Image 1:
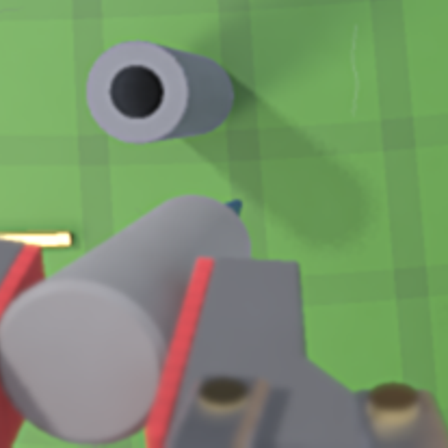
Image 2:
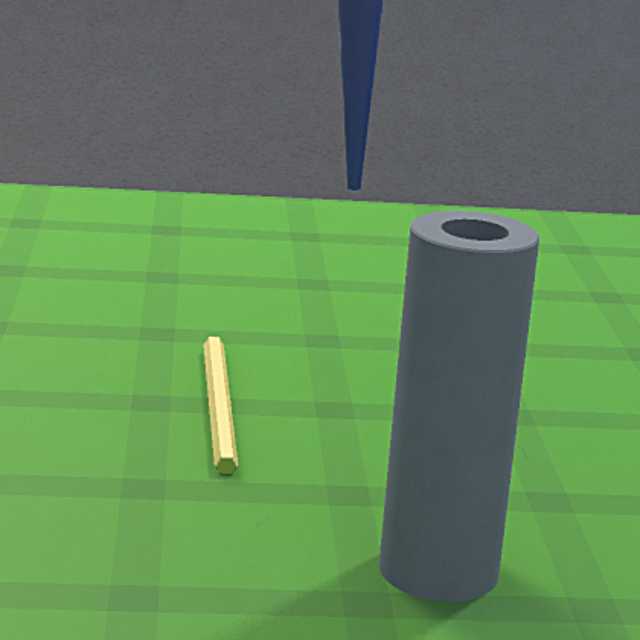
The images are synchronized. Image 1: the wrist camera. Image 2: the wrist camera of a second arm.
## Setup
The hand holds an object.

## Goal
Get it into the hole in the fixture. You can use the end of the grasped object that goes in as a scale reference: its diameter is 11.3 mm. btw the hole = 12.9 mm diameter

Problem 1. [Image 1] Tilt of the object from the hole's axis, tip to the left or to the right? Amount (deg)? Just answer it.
1° left
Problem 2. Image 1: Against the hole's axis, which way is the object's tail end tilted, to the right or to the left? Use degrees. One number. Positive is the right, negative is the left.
1
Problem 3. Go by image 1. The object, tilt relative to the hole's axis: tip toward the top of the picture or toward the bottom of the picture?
up
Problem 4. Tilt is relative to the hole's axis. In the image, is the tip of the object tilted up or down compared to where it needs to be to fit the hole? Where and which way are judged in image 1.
up
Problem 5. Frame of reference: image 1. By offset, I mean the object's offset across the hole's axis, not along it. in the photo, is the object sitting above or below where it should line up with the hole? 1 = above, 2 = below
2
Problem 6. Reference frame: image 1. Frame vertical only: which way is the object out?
Toward the bottom
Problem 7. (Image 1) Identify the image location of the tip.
[237, 204]
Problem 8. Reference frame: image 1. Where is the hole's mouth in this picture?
[136, 92]
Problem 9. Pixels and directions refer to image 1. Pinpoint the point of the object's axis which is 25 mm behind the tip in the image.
[220, 221]
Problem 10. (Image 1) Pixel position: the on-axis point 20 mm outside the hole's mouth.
[115, 90]
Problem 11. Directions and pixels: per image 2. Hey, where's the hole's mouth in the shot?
[475, 229]
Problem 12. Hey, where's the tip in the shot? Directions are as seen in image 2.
[354, 188]
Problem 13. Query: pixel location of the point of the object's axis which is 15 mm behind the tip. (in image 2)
[357, 102]
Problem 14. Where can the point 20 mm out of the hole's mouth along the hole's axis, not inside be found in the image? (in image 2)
[486, 126]
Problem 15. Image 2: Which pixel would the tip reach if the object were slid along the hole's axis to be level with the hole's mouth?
[347, 264]
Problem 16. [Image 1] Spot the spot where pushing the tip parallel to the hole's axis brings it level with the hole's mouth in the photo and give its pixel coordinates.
[245, 198]
